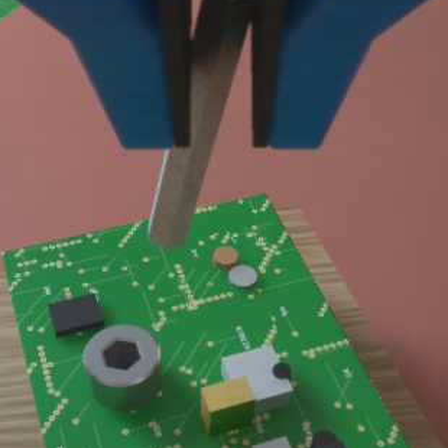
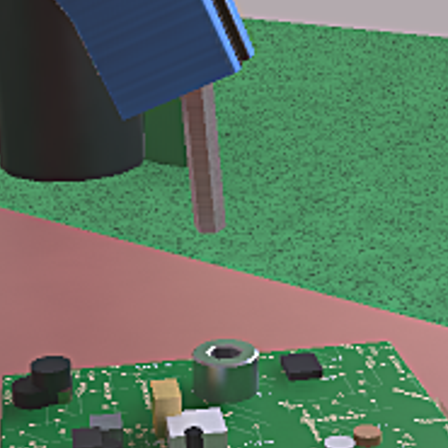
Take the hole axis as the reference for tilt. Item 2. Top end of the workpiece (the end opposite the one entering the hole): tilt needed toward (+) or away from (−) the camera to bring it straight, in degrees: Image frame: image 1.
-3°
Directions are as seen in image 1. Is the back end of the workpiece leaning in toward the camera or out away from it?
toward
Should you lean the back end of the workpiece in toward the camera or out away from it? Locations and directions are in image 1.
away
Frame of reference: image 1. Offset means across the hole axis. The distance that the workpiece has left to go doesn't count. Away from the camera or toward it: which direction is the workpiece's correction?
Away from the camera.
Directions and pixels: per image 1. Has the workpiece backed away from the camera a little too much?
No
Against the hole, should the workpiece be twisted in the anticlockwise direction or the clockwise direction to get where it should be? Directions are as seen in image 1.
anticlockwise
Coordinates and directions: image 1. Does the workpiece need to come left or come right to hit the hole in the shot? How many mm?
Left, 8 mm
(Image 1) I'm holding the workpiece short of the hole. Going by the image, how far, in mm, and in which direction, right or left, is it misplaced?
8 mm, right
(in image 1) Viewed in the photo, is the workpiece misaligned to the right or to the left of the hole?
Right
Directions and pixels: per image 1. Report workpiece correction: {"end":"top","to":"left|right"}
{"end":"top","to":"left"}
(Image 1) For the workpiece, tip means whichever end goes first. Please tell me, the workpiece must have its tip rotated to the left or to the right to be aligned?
To the right.
